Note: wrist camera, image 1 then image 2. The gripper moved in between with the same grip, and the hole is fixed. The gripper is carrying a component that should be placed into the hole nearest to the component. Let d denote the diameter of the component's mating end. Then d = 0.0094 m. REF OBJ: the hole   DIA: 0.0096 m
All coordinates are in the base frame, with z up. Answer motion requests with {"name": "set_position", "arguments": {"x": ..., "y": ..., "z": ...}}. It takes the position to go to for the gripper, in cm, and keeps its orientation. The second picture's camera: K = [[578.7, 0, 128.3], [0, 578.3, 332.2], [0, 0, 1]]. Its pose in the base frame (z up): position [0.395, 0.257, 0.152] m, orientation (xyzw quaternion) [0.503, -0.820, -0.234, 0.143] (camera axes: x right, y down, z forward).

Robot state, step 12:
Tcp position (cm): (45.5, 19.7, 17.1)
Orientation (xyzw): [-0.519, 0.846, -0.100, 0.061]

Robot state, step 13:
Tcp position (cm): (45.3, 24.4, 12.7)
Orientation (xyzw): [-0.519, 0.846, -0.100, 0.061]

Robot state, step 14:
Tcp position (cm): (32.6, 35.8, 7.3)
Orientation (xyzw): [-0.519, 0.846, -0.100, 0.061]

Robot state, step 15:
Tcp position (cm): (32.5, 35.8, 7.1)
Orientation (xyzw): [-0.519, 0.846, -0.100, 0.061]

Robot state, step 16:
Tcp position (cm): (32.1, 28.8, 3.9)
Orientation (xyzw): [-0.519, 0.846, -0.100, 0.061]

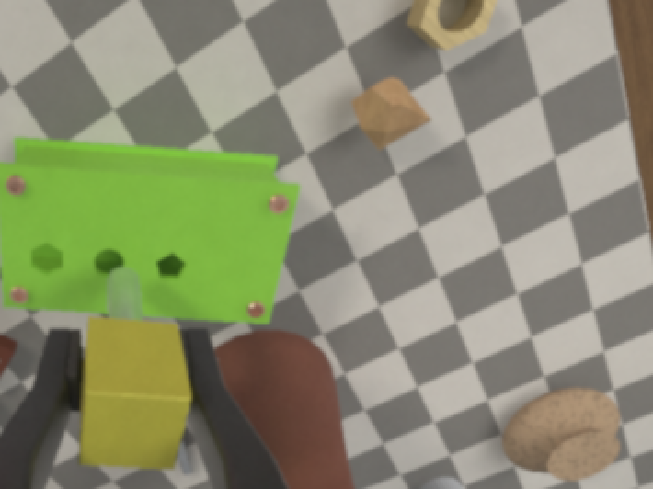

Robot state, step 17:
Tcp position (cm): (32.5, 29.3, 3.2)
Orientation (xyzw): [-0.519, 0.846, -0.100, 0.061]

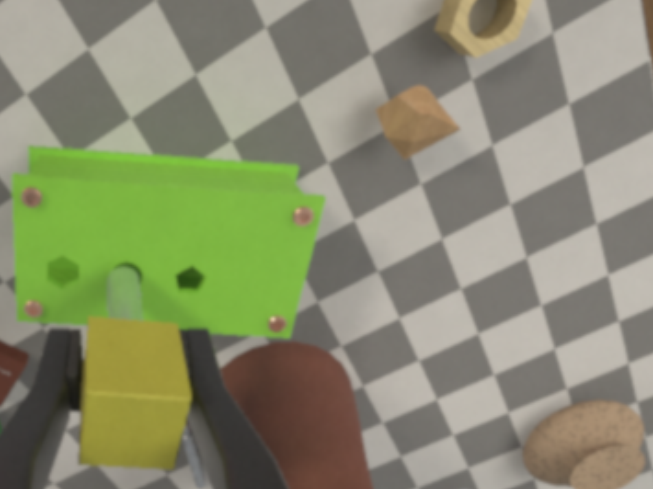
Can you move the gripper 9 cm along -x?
{"name": "set_position", "arguments": {"x": 23.5, "y": 29.3, "z": 3.2}}
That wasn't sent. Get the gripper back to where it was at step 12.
{"name": "set_position", "arguments": {"x": 45.5, "y": 19.7, "z": 17.1}}
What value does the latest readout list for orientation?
[-0.519, 0.846, -0.100, 0.061]
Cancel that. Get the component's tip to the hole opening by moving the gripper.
{"name": "set_position", "arguments": {"x": 32.5, "y": 29.2, "z": 2.9}}
